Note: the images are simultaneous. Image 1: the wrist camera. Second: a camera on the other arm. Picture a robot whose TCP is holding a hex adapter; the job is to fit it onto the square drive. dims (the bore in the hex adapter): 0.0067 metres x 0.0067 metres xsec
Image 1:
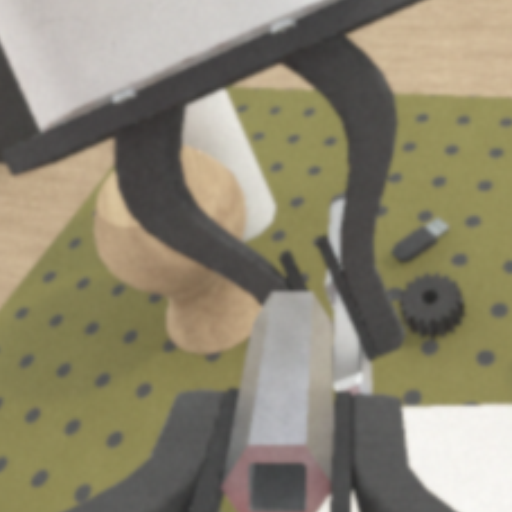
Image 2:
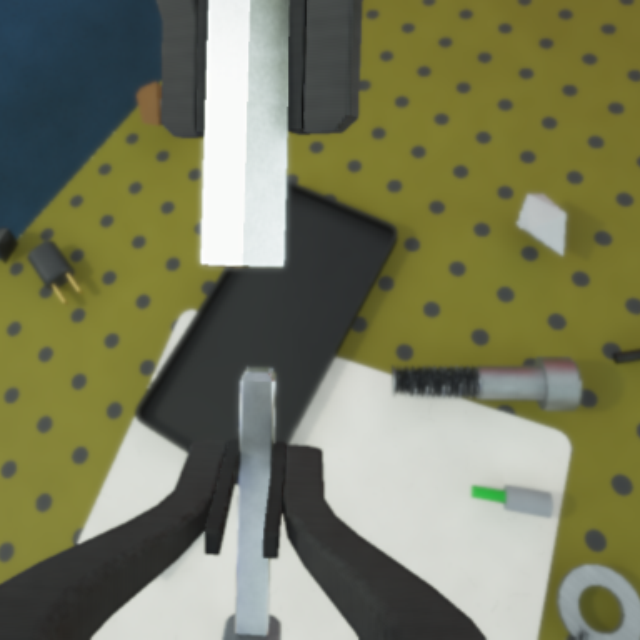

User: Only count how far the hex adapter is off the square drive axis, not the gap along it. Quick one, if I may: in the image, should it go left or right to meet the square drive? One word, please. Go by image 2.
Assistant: right

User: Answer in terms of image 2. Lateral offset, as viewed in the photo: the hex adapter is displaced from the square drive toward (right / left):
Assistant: Left

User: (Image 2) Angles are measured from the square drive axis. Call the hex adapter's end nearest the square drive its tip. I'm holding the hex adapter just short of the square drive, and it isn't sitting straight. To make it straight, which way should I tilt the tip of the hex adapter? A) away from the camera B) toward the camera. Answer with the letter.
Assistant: A

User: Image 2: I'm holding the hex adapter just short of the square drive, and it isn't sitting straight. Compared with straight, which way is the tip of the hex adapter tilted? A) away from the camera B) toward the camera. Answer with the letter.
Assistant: B

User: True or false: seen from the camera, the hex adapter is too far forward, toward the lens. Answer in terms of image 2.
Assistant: True

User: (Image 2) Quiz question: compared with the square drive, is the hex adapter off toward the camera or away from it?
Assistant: Toward it

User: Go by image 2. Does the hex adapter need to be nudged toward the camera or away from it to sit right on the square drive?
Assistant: Away from it
